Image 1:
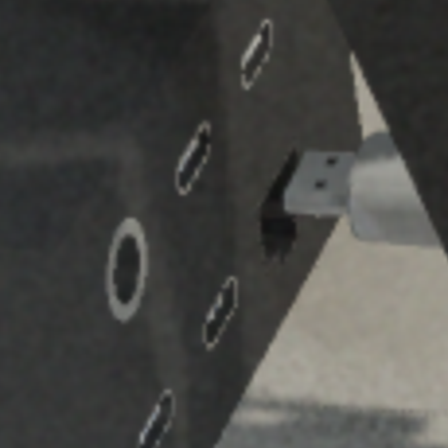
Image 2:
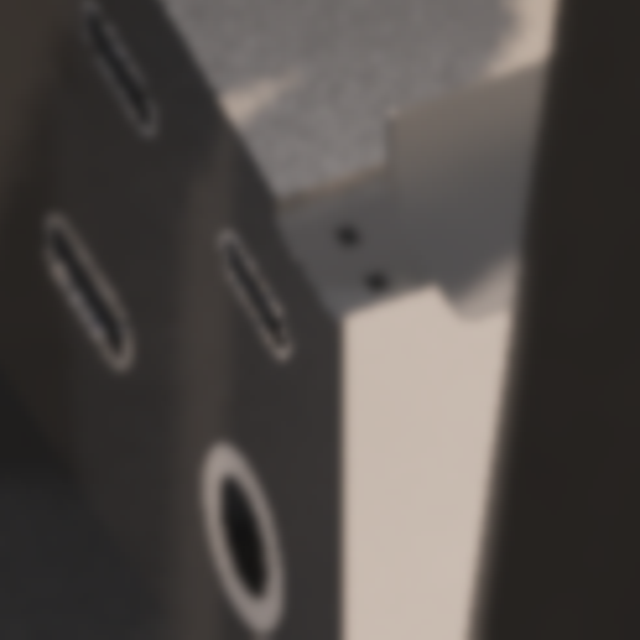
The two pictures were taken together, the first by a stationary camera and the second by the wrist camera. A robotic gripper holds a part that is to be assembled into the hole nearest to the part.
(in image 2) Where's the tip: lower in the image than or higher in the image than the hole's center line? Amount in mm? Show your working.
Tip at (304, 261), hole at (87, 292)
Gap along the axis ≈ 11.4 mm
Pushed straight in, it lands at (110, 329)
Its miss has a component of 42.8 px toward the bottom of the picture
Scale that way ≈ 19.88 px/mm
Offset = 42.8 / 19.88 = 2.2 mm
=> lower, 2.2 mm
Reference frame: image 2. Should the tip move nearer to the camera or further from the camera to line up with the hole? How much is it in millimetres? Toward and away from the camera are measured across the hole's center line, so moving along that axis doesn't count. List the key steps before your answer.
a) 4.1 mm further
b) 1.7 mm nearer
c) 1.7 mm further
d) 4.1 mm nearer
Image 2: tip at (304, 261), hole at (87, 292)
Image 1: tip at (295, 181), hole at (193, 158)
Let g be the gap along the axis, d the offset away from image 2's camera, and s the offset downward in image 2
s ≈ 2.2 mm
In image 2 it looks 11.2 mm out along the axis: 0.93 g + 0.38 d = 11.2
In image 1 it looks 1.5 mm across the axis (down is positive): 1.0 d - 0.07 s = 1.5
Solving: g = 11.4 mm, d = 1.7 mm
=> b
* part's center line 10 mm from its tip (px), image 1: (394, 187)
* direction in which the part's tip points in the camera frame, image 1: [-0.92, -0.06, 0.38]
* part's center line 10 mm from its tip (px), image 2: (479, 200)
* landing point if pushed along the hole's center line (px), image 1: (184, 173)
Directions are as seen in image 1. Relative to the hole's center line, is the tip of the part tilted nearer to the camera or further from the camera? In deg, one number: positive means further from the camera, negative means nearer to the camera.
0
